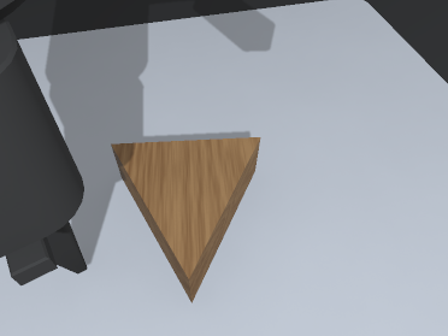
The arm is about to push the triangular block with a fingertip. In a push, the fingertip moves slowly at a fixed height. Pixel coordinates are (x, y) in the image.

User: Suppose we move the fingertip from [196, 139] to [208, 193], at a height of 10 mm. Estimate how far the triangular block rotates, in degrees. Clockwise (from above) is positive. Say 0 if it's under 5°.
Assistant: 32
